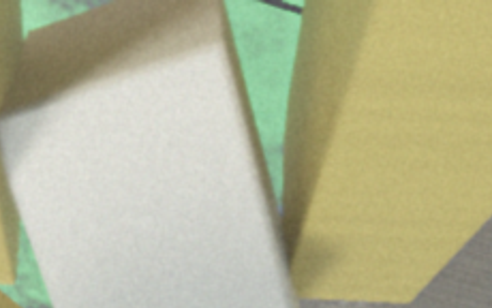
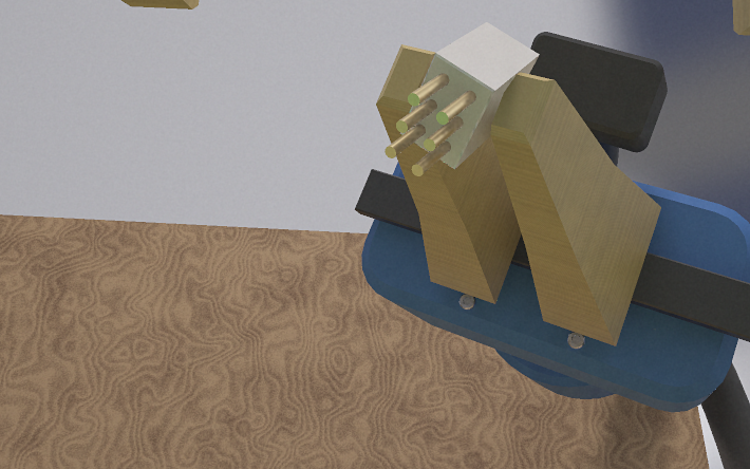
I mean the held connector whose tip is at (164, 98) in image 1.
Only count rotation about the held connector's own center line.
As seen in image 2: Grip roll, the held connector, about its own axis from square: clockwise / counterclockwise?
clockwise
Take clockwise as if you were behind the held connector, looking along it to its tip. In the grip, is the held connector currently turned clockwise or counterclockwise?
counterclockwise
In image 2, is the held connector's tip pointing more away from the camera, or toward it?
toward
